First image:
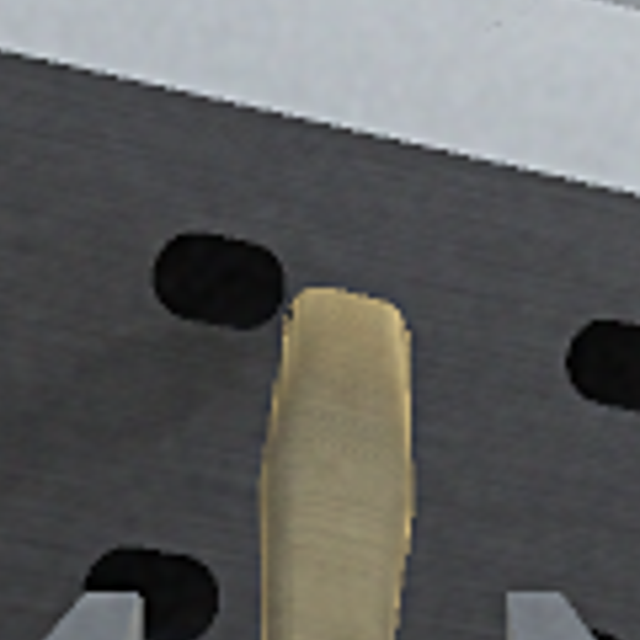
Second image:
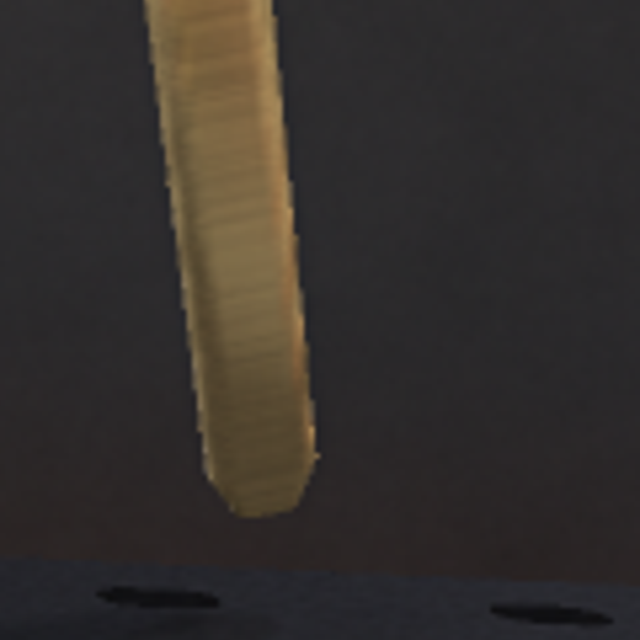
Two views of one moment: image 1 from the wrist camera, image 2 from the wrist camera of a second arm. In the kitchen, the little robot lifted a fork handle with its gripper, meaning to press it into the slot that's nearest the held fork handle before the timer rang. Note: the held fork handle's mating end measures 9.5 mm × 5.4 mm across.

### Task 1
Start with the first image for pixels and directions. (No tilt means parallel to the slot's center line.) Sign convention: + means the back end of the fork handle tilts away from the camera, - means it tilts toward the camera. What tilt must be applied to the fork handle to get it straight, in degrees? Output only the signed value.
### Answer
+15.3
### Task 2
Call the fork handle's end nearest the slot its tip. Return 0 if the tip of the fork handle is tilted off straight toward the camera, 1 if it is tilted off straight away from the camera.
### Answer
1
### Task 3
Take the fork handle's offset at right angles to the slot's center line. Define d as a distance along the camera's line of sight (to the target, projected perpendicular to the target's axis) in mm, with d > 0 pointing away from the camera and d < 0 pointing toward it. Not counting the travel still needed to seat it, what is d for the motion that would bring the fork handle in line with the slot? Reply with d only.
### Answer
-8.6
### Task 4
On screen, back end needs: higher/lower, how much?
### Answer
Higher, 11.3°
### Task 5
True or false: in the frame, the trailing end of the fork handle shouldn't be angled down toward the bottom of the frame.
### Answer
True
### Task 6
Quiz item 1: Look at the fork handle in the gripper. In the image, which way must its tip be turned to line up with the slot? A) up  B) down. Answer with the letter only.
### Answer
B
